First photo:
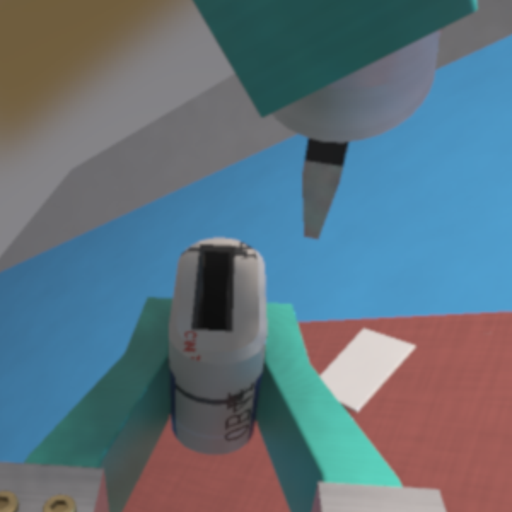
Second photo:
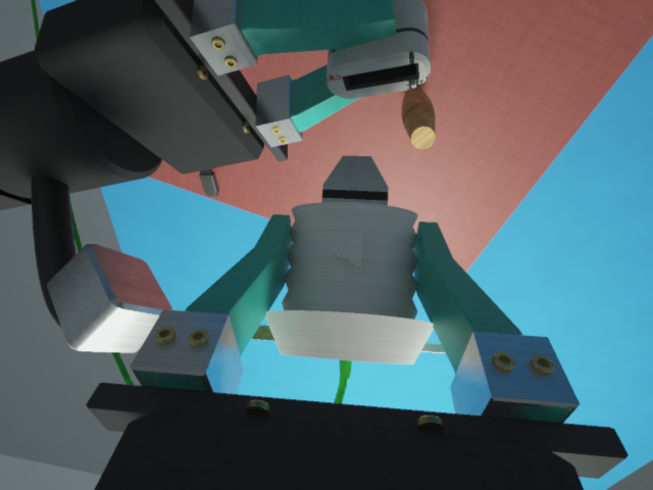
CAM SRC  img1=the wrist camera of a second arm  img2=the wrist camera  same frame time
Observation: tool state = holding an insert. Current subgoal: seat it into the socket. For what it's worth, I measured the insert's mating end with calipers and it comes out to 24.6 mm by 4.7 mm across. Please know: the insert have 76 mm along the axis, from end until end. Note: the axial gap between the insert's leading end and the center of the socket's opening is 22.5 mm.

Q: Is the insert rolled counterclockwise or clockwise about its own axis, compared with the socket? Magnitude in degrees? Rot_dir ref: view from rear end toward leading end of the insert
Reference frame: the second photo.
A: clockwise, 13°

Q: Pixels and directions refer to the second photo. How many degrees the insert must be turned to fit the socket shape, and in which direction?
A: 13° counterclockwise

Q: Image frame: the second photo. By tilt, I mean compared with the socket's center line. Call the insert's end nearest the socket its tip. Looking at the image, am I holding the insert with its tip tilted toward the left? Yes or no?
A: No

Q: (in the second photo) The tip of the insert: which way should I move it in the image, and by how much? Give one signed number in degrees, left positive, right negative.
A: 2°

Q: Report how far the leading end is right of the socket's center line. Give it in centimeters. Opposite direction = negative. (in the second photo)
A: -0.87

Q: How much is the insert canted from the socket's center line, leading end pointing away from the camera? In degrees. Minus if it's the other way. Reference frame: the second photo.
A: -1

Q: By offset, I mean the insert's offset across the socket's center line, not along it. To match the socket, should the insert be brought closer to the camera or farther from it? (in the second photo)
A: Closer

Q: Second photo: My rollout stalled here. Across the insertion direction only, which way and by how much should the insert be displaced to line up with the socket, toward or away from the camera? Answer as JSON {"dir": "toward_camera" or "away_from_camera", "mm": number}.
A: {"dir": "toward_camera", "mm": 17.1}
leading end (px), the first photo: (316, 217)
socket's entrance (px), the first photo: (214, 284)
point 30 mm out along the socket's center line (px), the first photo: (221, 135)
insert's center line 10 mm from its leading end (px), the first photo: (328, 158)
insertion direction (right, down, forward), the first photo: [0.00, 0.73, 0.68]
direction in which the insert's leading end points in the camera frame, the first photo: [-0.01, 0.70, 0.71]
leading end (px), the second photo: (357, 157)
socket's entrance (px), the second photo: (380, 77)
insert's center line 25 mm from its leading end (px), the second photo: (353, 216)
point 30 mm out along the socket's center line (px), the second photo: (381, 148)
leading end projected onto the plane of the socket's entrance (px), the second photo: (357, 109)
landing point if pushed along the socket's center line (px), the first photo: (297, 326)
